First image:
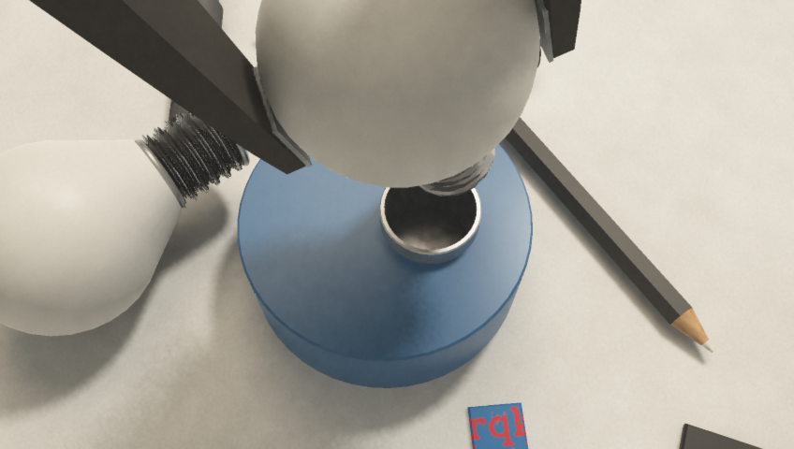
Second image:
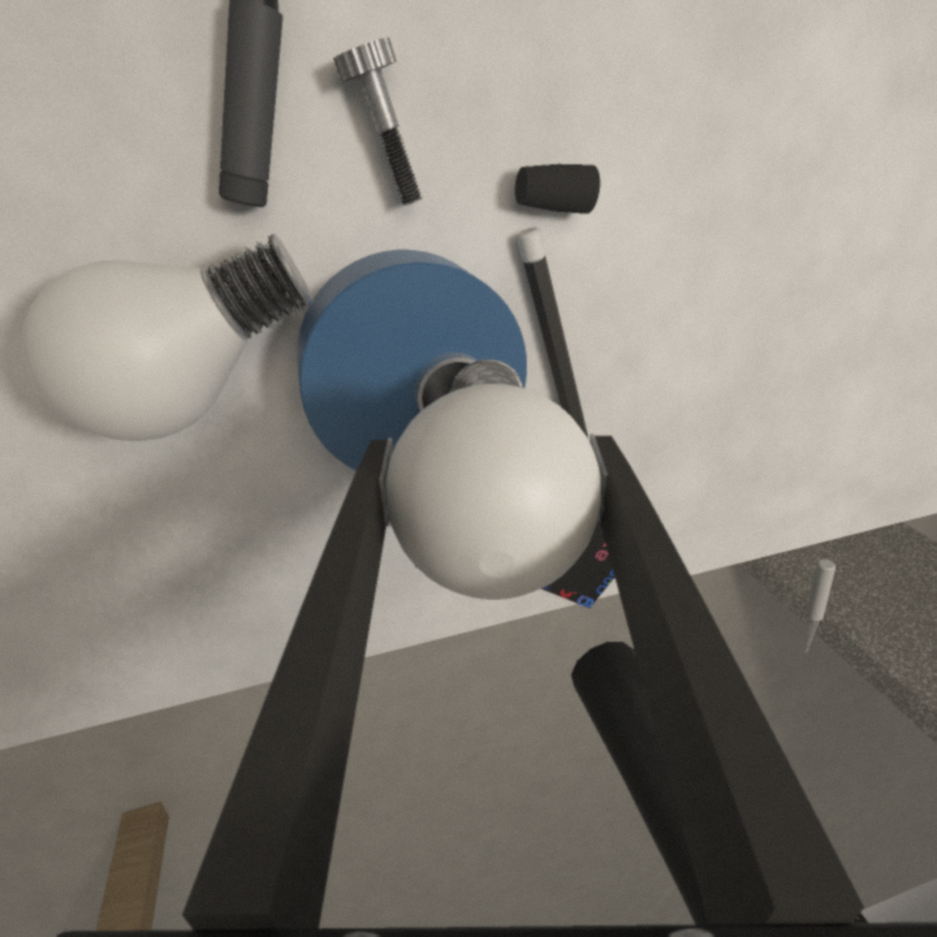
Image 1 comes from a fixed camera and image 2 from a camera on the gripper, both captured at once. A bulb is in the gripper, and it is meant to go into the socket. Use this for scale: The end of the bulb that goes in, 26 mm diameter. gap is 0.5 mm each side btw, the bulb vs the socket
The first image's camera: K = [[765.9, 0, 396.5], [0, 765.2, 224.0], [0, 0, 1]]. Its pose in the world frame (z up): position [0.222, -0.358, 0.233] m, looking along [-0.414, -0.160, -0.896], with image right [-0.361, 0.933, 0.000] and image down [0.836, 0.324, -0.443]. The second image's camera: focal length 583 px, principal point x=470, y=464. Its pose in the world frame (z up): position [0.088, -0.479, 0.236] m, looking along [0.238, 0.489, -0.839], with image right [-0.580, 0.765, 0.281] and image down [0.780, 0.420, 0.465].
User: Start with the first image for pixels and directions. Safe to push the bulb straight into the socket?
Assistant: Not yet. Tilt the bulb's rear end 13 degrees right and 11 degrees away from the camera, pivoting on its leading end. Shift the bulb 3.9 mm left and 9.2 mm towards the camera. Then guide it straight in.
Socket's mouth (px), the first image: x=430, y=207
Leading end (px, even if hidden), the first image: x=449, y=153
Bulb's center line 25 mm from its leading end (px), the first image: x=431, y=116
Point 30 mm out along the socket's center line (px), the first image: x=435, y=152
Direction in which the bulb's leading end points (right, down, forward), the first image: [0.24, 0.28, 0.93]
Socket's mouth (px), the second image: x=456, y=395
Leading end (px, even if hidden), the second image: x=487, y=391
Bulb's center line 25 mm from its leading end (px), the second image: x=489, y=426
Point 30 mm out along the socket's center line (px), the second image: x=479, y=428
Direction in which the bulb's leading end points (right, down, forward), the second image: [0.00, -0.56, 0.83]
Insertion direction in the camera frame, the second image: [-0.28, -0.46, 0.84]
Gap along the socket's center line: 15.4 mm
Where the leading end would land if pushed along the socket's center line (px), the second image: x=474, y=376
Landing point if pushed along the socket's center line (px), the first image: x=446, y=181
